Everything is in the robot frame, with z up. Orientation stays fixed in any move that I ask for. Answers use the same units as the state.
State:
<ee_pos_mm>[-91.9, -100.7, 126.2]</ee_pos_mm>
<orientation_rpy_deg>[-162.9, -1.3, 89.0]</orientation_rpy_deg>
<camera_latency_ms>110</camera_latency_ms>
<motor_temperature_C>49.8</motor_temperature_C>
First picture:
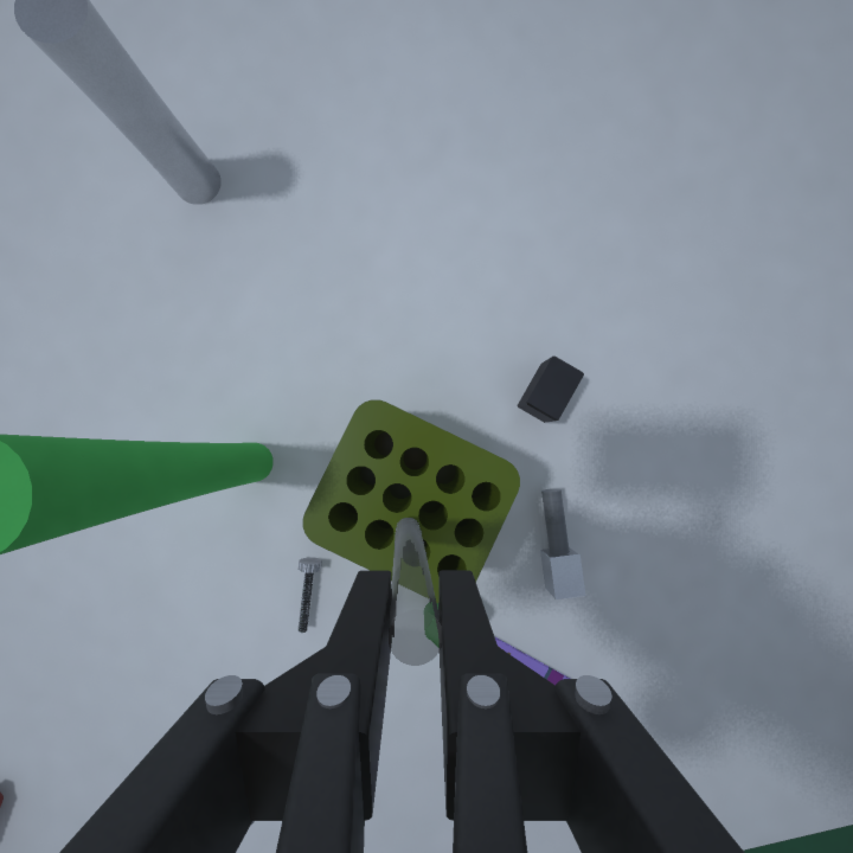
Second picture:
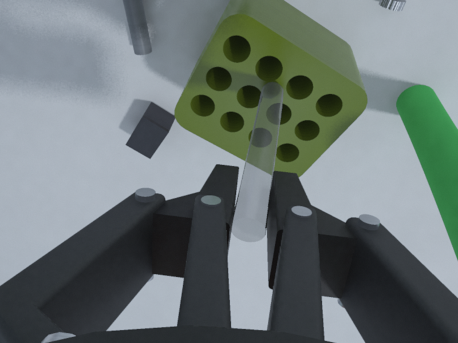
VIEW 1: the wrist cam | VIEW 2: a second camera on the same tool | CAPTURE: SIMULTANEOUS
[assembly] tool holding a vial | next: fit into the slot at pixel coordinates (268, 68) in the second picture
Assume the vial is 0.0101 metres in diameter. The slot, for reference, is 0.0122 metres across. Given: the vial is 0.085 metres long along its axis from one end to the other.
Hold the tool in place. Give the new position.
[-91.9, -100.7, 126.2]
